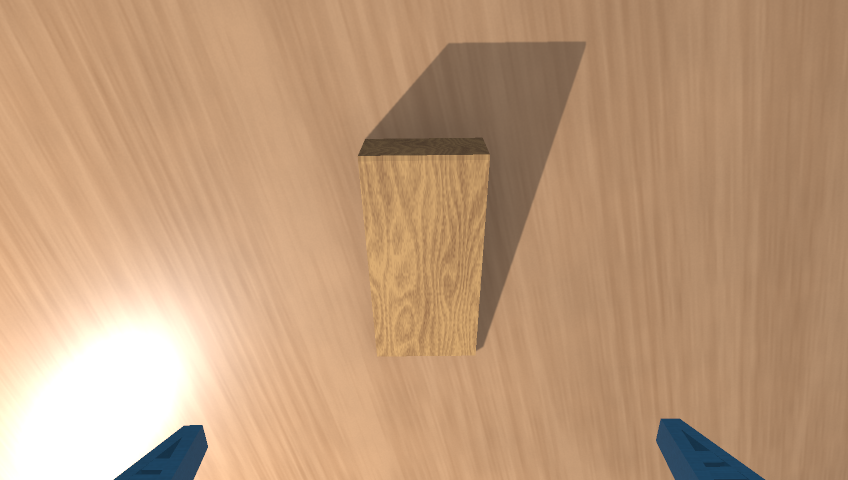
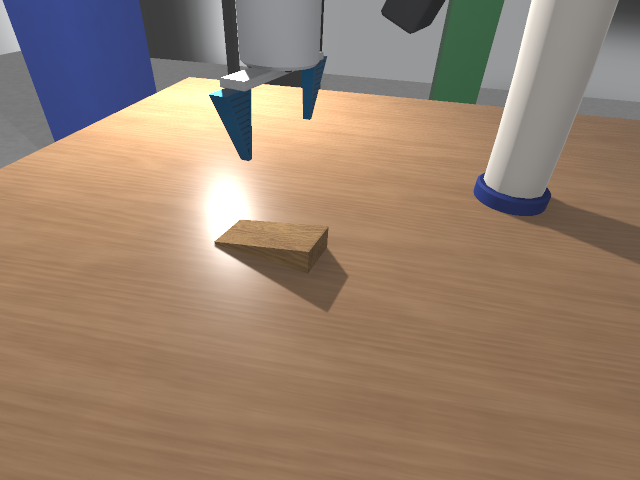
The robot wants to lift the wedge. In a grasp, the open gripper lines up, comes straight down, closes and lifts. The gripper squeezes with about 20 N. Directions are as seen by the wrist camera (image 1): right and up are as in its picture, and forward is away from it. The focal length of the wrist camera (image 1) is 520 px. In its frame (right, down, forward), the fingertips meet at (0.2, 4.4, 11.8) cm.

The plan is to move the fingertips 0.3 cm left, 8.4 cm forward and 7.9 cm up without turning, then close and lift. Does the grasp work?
Yes

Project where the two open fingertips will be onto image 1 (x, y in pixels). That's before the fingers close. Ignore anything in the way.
(289, 151) and (554, 146)
